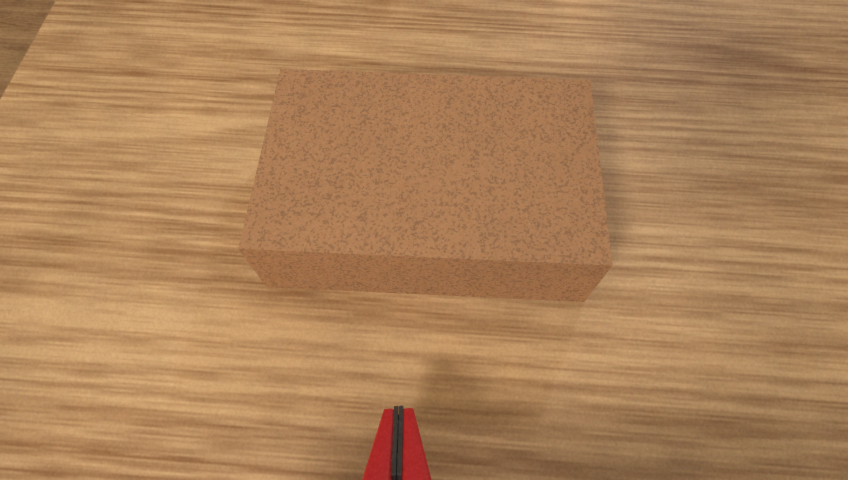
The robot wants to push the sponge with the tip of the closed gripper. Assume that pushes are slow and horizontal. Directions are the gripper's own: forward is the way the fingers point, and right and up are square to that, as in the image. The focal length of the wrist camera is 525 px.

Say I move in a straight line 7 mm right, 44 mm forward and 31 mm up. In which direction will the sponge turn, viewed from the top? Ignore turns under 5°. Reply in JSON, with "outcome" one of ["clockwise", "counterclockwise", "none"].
{"outcome": "none"}
